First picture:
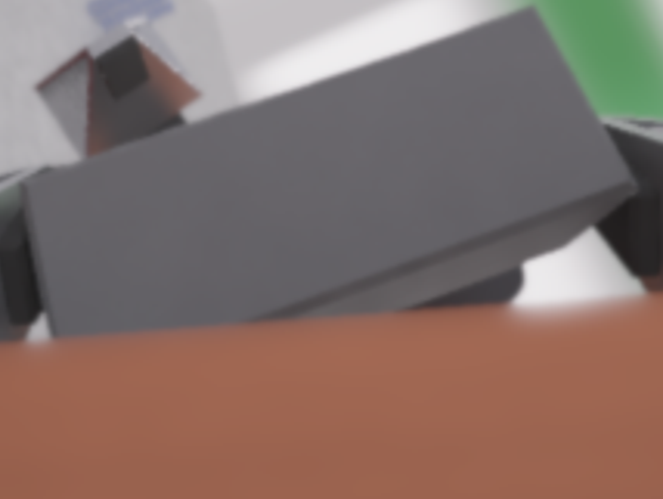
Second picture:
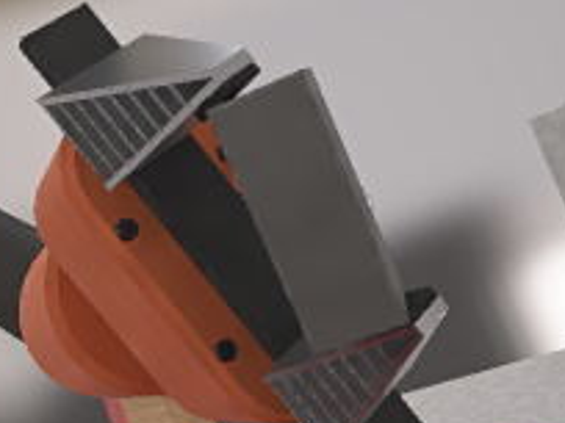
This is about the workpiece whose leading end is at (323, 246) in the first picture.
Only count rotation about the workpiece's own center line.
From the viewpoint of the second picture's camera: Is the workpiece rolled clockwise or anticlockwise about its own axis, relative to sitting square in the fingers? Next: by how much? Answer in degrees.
15° clockwise
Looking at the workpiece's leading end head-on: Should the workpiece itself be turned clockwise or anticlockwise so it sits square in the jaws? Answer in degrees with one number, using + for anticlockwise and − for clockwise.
+15
